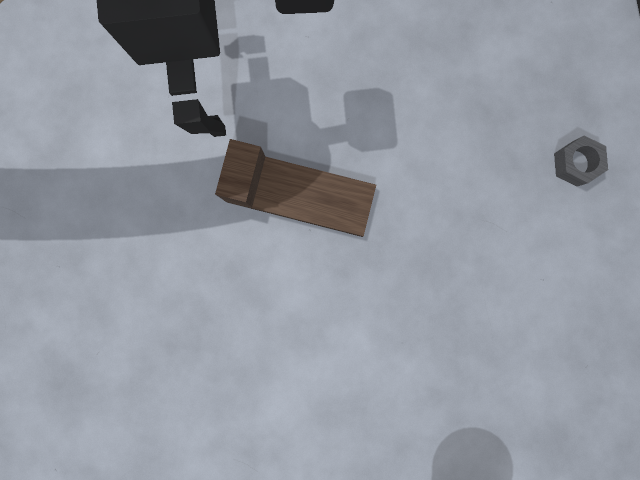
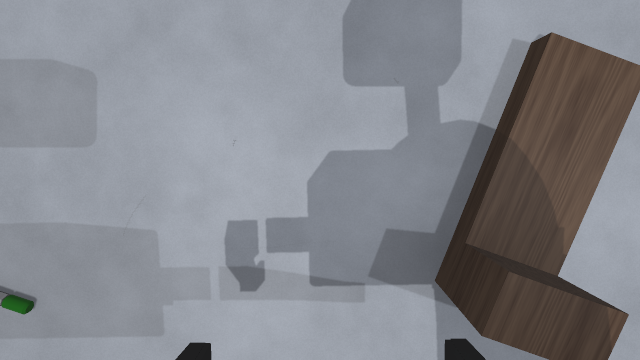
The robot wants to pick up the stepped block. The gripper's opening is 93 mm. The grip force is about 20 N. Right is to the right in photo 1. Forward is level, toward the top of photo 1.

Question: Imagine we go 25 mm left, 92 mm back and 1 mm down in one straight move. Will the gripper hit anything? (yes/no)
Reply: no
